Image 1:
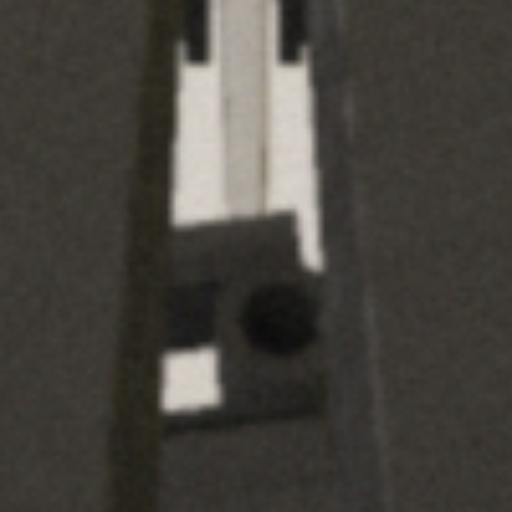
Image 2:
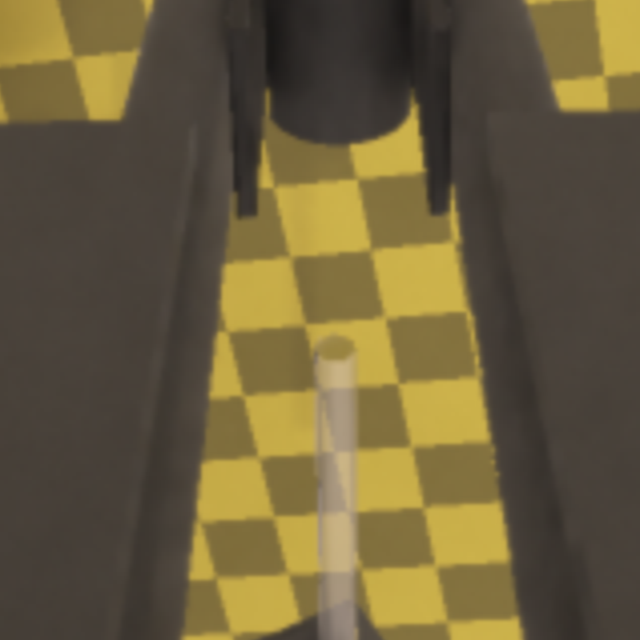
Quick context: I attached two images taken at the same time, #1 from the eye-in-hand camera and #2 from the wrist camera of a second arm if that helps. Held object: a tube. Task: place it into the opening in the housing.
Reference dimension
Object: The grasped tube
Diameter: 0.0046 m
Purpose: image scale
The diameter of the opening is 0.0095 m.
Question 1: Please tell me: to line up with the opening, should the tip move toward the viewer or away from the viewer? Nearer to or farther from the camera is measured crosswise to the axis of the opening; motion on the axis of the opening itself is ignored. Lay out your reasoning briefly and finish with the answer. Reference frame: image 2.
Image 2: tip at [334, 348], opening at [339, 105]
Image 1: tip at [245, 201], opening at [280, 319]
Let g be the gap along the axis, d the offset away from image 2's camera, and s the offset to the right in image 2
s ≈ -0.9 mm
In image 2 it looks 27.1 mm out along the axis: 0.85 g - 0.53 d = 27.1
In image 1 it looks -3.9 mm across the axis (right is positive): 0.99 d - 0.14 s = -3.9
Solving: g = 29.3 mm, d = -4.1 mm
Final answer: away
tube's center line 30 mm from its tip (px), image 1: [244, 37]
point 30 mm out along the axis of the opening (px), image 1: [283, 187]
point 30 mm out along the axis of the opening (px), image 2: [342, 328]
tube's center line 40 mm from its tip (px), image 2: [338, 601]
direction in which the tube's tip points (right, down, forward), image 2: [-0.01, -0.90, -0.44]
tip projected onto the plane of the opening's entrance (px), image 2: [331, 126]
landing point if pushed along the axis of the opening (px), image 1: [245, 329]
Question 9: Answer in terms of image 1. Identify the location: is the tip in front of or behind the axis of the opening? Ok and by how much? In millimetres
in front, 1.3 mm
